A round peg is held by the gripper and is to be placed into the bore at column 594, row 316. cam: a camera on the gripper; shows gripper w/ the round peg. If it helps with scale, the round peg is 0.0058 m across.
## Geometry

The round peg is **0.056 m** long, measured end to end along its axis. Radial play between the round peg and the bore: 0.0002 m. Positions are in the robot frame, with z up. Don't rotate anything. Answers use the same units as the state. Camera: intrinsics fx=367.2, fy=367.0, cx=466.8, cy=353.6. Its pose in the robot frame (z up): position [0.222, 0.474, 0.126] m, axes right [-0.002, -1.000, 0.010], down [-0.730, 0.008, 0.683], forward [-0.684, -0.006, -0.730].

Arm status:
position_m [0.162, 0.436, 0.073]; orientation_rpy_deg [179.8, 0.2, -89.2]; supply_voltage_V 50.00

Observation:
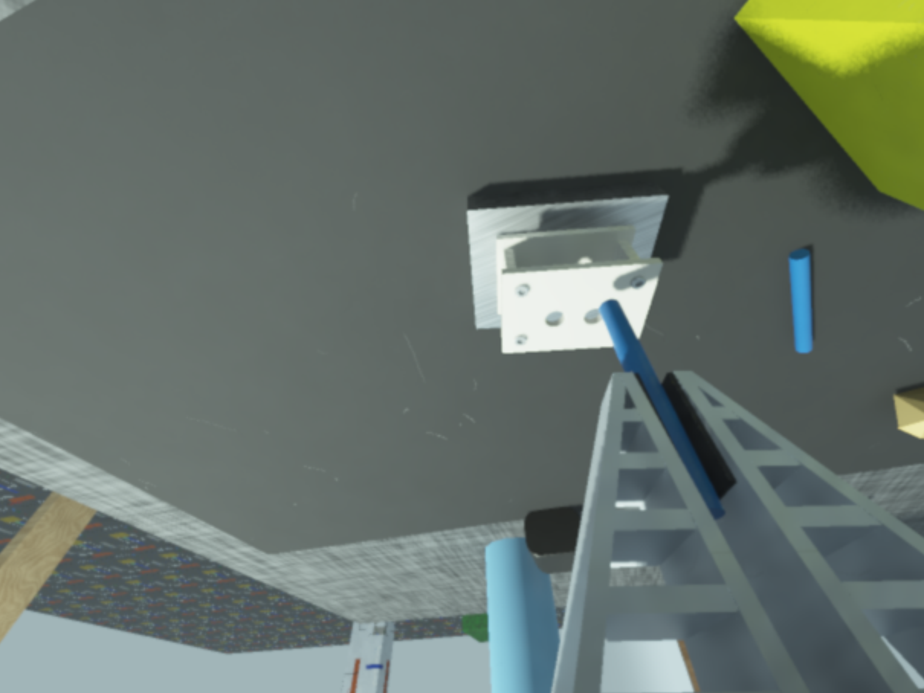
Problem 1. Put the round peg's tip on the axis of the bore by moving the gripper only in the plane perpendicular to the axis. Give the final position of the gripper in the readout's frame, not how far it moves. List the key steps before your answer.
Now at [0.162, 0.436, 0.073]
Move by [-0.009, 0.000, 0.000]
x: 0.162 - 0.009 = 0.153
y: 0.436 + 0.000 = 0.436
z: 0.073 + 0.000 = 0.073
So: [0.153, 0.436, 0.073]

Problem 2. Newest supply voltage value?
50.00 V
